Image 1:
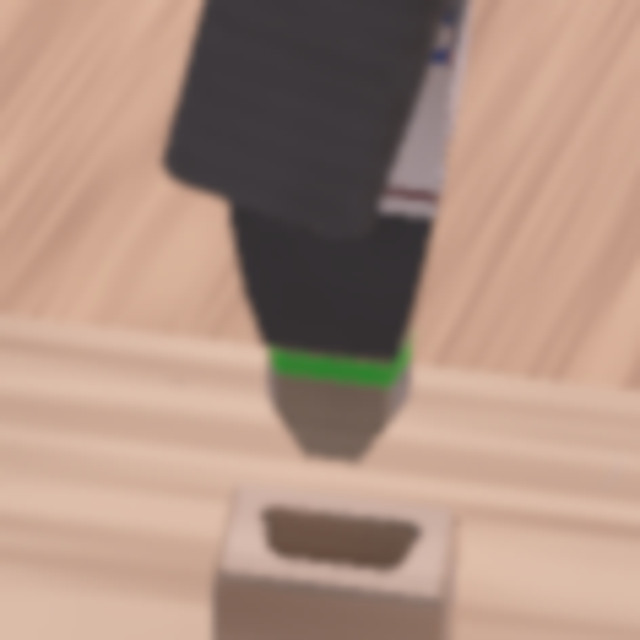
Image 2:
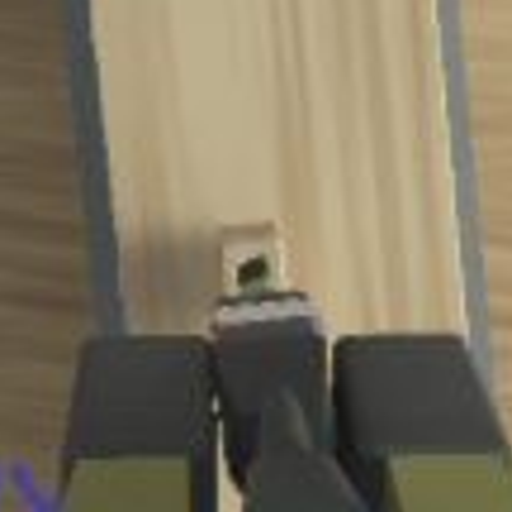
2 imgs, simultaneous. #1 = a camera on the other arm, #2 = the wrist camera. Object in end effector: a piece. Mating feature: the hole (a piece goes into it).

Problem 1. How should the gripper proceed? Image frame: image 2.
It's lined up and straight, so slide it straight in.
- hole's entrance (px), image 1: (337, 538)
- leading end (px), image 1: (332, 452)
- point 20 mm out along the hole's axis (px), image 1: (350, 219)
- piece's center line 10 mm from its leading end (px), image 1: (338, 291)
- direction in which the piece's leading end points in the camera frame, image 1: [-0.03, 0.74, 0.68]
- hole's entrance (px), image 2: (254, 292)
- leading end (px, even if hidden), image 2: (256, 302)
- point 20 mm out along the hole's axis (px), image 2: (264, 345)
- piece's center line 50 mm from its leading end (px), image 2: (292, 495)
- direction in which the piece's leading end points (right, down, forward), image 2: [0.01, -0.06, 1.00]
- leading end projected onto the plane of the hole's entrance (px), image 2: (254, 289)
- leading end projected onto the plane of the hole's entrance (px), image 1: (329, 537)
